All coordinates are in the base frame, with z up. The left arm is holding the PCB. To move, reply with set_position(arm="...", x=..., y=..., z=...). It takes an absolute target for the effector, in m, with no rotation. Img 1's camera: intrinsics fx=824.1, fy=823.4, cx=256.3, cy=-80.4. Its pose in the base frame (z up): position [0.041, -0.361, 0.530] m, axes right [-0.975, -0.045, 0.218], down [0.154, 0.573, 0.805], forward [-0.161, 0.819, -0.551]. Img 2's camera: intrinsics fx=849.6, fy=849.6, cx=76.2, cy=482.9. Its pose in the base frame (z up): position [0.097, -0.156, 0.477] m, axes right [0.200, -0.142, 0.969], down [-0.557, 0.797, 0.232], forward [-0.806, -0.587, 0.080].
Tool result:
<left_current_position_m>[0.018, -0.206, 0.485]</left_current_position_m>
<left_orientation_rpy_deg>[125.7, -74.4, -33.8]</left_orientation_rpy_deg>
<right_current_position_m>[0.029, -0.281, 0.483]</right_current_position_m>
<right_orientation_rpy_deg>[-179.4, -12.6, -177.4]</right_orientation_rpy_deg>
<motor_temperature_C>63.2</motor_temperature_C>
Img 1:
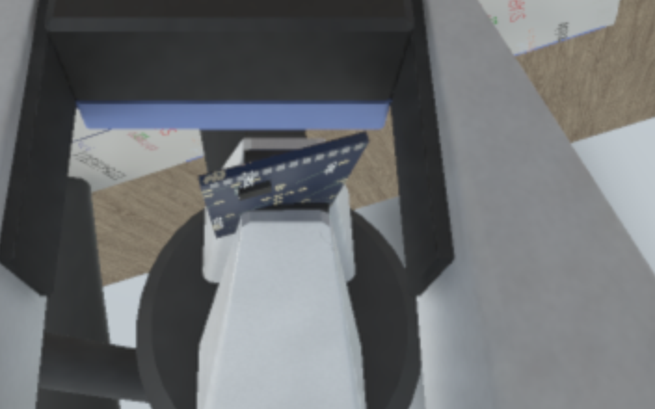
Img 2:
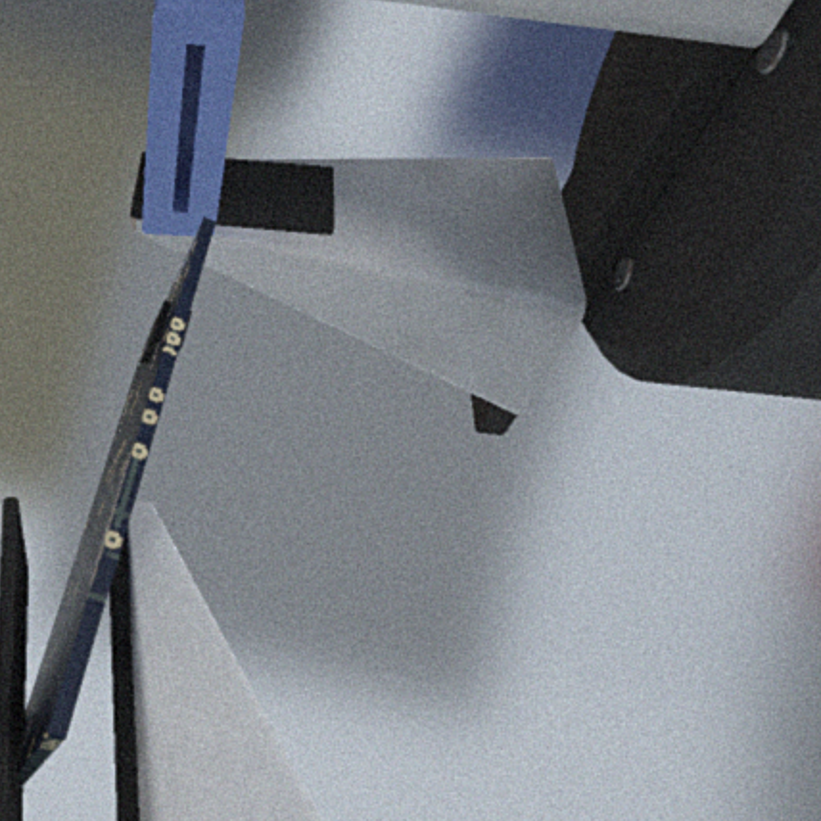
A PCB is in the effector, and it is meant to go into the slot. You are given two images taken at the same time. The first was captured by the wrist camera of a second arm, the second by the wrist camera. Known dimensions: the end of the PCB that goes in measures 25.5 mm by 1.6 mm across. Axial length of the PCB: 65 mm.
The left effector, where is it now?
[0.018, -0.206, 0.485]

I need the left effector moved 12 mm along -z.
set_position(arm="left", x=0.018, y=-0.206, z=0.473)

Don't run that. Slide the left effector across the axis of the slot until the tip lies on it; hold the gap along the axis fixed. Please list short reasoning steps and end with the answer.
Now at [0.018, -0.206, 0.485]
Move by [0.007, 0.000, -0.001]
x: 0.018 + 0.007 = 0.025
y: -0.206 + 0.000 = -0.206
z: 0.485 - 0.001 = 0.484
So: set_position(arm="left", x=0.025, y=-0.206, z=0.484)
